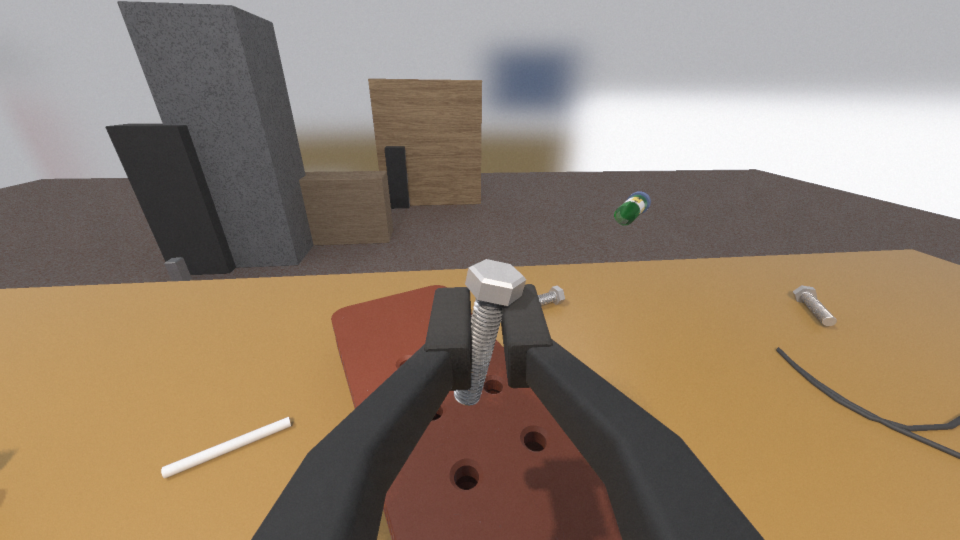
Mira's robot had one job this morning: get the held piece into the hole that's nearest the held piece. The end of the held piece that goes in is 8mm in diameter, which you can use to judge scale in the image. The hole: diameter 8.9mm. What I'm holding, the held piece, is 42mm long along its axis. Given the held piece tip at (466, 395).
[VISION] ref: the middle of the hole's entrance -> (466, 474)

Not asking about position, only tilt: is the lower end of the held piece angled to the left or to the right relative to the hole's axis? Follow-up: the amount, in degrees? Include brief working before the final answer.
Lower end at (466, 395)
30 mm back along its center line: (488, 311)
If it were straight, that would be at (465, 310)
The difference has a component of 22.2 px to the right
At about 3.91 px/mm, that's 22.2 / 3.91 = 5.7 mm
Its tail end leans asin(5.7 / 30) = 11° that way, so its lower end points to the left
Final answer: left, 11°
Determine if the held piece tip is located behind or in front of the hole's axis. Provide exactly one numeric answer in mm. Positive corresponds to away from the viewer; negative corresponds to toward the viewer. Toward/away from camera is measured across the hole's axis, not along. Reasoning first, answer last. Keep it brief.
Lower end at (466, 395), hole at (466, 474)
Gap along the axis ≈ 40.5 mm
Pushed straight in, it lands at (467, 480)
Its miss has a component of 5.8 px toward the viewer
Scale that way ≈ 2.82 px/mm
Offset = 5.8 / 2.82 = 2.1 mm
Final answer: -2.1
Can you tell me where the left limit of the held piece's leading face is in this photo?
(453, 394)
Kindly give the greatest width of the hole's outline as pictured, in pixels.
25 px
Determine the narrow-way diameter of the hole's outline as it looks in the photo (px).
24 px
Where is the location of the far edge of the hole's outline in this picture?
(466, 462)
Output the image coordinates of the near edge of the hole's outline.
(466, 487)
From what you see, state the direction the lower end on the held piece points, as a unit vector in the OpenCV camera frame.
[-0.20, 0.88, 0.43]
